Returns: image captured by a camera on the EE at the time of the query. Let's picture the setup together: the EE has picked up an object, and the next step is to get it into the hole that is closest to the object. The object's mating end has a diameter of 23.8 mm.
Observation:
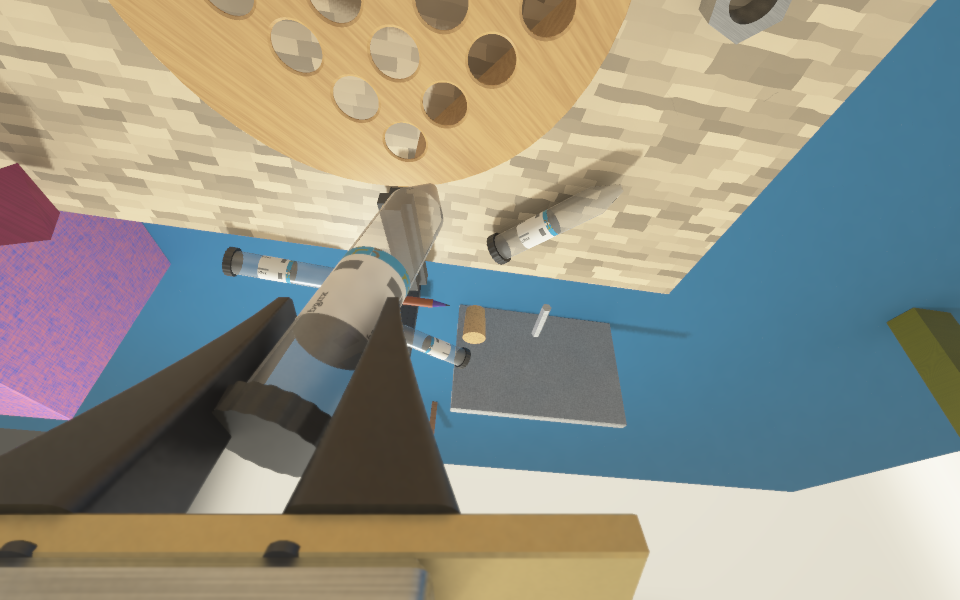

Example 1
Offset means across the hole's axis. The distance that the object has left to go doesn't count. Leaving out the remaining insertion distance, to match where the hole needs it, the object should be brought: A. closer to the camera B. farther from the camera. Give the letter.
B
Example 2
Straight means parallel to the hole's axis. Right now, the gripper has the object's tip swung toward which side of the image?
Right
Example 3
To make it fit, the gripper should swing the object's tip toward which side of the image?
Left
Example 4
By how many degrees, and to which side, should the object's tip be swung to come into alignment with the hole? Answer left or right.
12 degrees, left
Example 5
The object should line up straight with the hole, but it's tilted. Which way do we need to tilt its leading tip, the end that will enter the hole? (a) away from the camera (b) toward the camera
b
